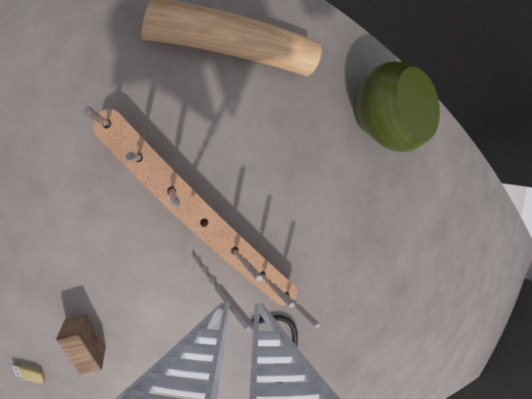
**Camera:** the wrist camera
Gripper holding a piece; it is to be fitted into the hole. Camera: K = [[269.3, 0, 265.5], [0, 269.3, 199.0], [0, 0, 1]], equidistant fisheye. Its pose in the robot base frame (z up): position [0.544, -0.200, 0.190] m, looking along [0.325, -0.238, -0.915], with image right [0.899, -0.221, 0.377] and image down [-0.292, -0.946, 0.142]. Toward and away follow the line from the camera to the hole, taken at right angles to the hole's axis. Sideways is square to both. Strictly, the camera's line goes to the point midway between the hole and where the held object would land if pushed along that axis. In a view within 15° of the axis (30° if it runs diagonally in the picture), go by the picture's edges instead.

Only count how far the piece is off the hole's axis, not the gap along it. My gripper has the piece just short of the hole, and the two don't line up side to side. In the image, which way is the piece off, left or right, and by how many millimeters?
Left, 15 mm

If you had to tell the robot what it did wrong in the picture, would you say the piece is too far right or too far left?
I'd say it's too far left.

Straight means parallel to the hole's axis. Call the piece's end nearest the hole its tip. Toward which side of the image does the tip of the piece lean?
Left

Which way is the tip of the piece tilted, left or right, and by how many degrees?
Left, 6 degrees

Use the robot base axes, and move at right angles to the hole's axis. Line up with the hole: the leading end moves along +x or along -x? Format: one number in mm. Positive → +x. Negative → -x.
+14

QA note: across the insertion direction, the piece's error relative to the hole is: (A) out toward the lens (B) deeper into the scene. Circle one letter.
B

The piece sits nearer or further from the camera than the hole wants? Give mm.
Further, 3 mm.

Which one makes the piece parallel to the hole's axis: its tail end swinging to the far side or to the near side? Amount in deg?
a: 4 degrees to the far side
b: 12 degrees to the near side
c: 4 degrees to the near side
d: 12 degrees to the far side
b

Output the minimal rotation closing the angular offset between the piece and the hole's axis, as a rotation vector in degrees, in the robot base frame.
[-11, -8, 0]

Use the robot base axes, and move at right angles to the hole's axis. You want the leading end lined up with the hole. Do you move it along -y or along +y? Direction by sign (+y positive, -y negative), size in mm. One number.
+5

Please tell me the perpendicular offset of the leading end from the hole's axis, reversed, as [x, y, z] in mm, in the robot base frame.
[13.9, 5.3, 0.0]
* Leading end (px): (193, 252)
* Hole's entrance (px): (204, 222)
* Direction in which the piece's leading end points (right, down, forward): [-0.53, -0.28, 0.80]
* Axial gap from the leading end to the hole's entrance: 32 mm
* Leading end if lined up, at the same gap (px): (213, 235)
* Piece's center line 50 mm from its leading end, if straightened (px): (210, 295)
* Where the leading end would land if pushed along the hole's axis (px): (186, 236)
